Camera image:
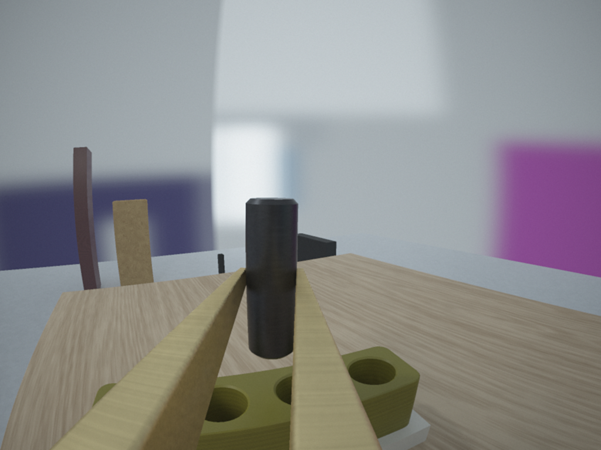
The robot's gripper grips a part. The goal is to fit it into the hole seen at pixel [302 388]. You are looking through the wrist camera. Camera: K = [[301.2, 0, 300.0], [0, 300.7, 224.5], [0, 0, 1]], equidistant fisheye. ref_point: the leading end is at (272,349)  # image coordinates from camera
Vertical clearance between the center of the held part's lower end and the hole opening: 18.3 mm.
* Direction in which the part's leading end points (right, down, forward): [-0.02, 0.99, 0.13]
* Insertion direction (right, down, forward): [0.00, 0.99, 0.13]
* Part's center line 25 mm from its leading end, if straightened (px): (270,301)
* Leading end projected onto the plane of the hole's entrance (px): (273,379)
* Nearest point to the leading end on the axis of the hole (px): (302,357)
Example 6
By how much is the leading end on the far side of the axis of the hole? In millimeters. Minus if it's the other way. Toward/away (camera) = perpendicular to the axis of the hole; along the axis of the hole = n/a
7.8
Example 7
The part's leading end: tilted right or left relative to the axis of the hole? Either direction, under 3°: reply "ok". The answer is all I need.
ok
